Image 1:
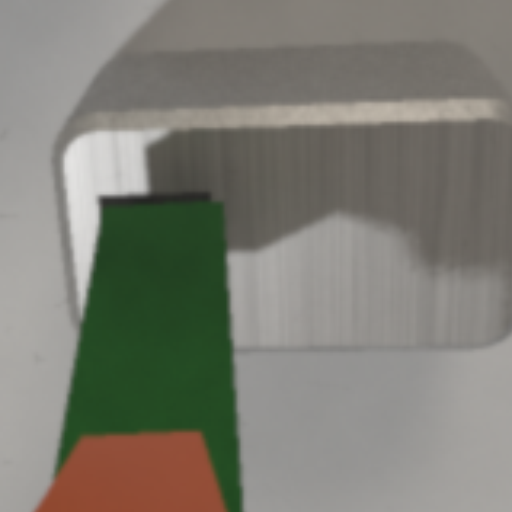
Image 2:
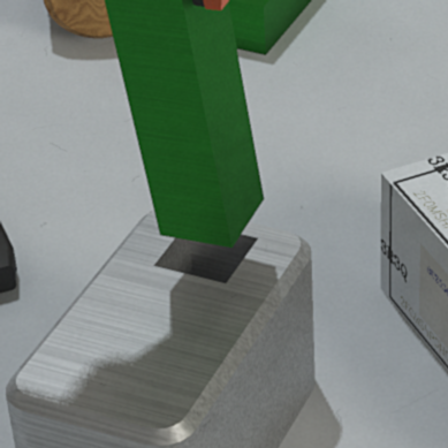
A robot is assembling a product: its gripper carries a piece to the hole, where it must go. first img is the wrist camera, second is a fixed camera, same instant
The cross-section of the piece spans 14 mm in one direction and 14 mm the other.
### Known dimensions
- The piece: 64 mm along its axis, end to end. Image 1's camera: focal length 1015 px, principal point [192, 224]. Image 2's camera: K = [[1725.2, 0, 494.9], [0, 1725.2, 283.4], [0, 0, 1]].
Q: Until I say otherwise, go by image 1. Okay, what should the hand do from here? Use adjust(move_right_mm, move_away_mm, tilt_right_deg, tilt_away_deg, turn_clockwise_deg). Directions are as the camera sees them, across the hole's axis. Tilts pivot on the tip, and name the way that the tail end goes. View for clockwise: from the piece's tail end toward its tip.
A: adjust(-1.5, 3.6, -5, -3, 0)
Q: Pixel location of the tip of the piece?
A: [167, 257]
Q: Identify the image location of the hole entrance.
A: [157, 245]
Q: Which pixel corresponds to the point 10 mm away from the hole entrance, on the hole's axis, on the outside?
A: [149, 279]
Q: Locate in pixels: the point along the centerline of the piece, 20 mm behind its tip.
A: [162, 354]
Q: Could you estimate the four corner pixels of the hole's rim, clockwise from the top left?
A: [97, 195], [210, 192], [215, 294], [107, 296]
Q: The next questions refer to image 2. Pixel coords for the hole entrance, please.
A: [206, 251]
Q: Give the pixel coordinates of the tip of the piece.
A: [212, 217]
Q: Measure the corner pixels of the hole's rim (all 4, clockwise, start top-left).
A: [188, 221], [258, 238], [225, 283], [153, 265]
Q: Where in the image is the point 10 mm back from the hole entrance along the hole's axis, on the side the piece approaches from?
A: [203, 208]
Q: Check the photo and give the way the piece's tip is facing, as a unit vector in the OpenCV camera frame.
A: [0.05, 0.75, 0.66]
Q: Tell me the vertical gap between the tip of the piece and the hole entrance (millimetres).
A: 10.5
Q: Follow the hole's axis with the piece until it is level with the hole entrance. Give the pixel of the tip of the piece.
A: [216, 263]
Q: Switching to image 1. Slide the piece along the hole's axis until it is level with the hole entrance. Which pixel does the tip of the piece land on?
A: [174, 223]
